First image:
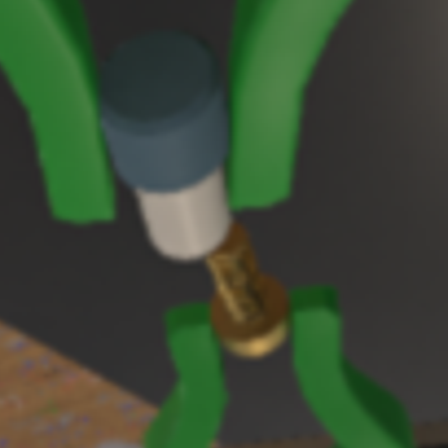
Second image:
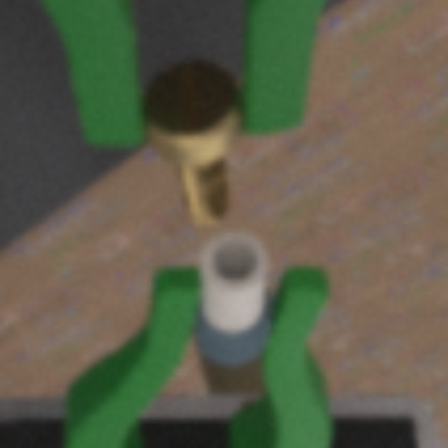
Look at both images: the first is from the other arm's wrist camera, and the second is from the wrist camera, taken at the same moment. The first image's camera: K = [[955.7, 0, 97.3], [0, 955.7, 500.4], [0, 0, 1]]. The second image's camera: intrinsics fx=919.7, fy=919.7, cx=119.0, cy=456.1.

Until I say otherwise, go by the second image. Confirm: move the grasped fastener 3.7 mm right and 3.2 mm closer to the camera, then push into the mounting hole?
No. Swing the grasped fastener's back end 5° right, pivoting on its tip. Then make that move, and push it straight in.
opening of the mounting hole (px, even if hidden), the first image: (189, 223)
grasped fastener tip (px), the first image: (224, 238)
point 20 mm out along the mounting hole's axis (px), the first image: (209, 308)
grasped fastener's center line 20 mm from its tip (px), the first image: (251, 315)
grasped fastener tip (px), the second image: (208, 206)
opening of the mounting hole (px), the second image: (234, 261)
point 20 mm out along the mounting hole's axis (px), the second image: (237, 179)
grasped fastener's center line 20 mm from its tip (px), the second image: (191, 111)
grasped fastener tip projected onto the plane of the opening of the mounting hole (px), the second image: (208, 241)
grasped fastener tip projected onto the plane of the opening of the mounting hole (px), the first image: (216, 194)

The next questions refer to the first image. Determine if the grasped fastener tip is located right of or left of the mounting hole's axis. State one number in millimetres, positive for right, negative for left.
3.8
